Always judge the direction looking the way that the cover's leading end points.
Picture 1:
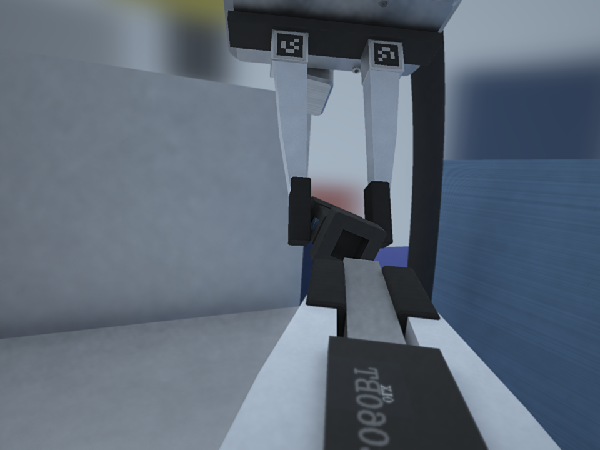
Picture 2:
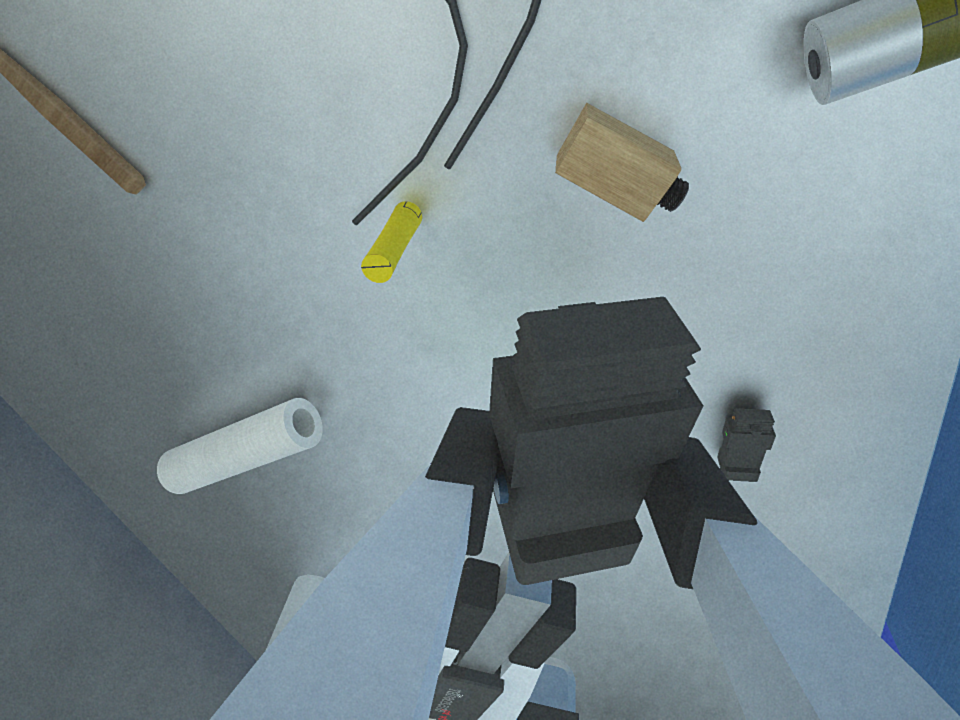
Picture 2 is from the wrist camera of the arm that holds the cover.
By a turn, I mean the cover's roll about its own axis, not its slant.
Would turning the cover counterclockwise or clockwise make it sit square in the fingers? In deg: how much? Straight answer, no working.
20° clockwise
